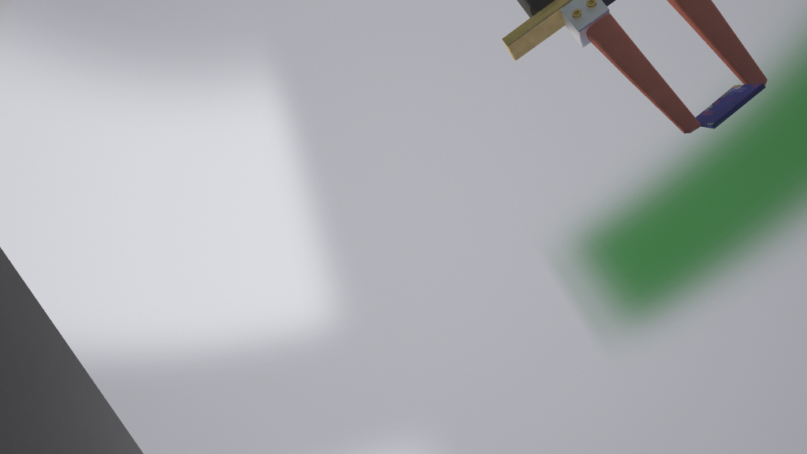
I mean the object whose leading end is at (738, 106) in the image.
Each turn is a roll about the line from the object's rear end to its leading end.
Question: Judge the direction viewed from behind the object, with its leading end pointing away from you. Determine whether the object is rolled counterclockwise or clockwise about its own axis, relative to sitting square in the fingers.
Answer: Clockwise

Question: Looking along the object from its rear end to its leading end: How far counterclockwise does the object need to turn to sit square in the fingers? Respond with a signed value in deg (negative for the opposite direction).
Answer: 8.8

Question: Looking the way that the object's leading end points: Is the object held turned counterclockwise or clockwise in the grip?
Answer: Clockwise

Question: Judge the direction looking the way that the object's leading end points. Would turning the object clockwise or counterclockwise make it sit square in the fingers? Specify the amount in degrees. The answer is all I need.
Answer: 8.8° counterclockwise
